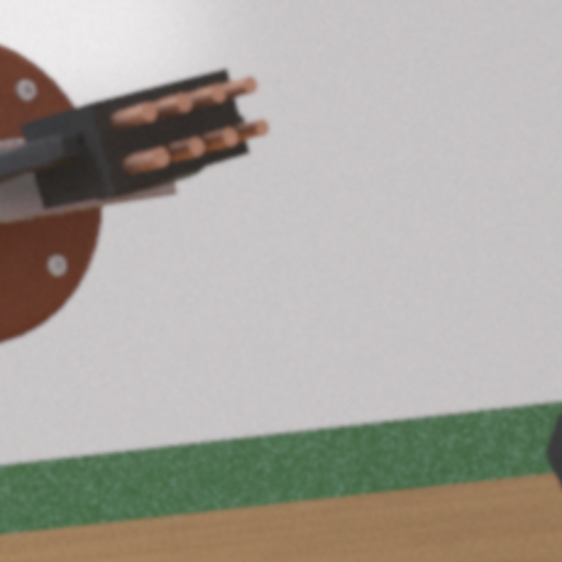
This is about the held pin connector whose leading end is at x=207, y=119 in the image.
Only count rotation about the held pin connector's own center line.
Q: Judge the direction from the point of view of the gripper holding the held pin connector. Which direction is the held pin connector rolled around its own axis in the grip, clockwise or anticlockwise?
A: Clockwise

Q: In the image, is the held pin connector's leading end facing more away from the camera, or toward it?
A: Toward
